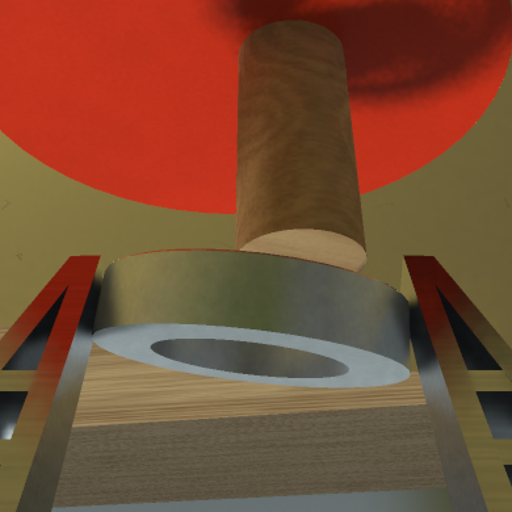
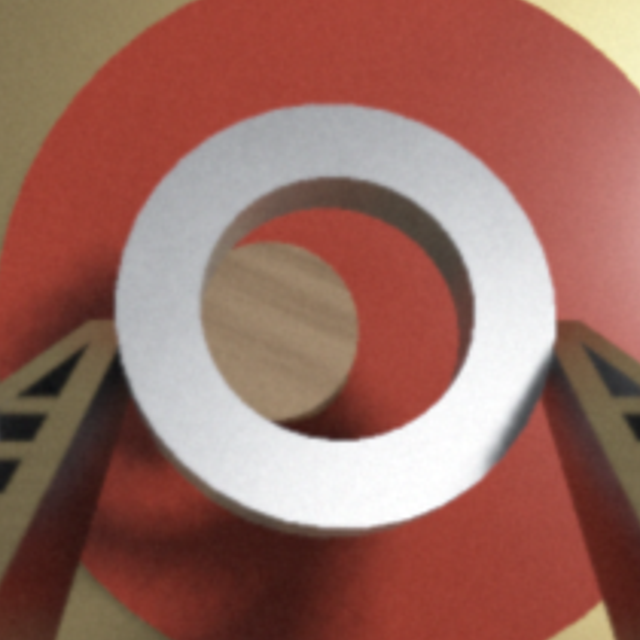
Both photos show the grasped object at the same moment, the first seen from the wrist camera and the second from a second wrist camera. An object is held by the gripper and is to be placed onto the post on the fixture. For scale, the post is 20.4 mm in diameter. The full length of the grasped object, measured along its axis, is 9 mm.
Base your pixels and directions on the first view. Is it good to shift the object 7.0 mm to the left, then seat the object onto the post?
Not yet. That move goes the wrong way. Tilt the object's tail end 6.4° to the right and 11.5° nearer to the camera, pivoting on its leading end. Move the object 7.0 mm to the right. Then guide it straight on.
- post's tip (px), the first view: [300, 261]
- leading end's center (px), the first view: [255, 293]
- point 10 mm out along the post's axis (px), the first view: [303, 326]
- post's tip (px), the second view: [268, 330]
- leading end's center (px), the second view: [330, 330]
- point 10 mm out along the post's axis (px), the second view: [263, 323]
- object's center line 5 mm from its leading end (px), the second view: [335, 316]
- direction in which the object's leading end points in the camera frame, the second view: [-0.10, 0.27, 0.96]
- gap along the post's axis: 5.2 mm
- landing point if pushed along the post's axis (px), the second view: [330, 333]
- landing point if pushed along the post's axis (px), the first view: [255, 260]
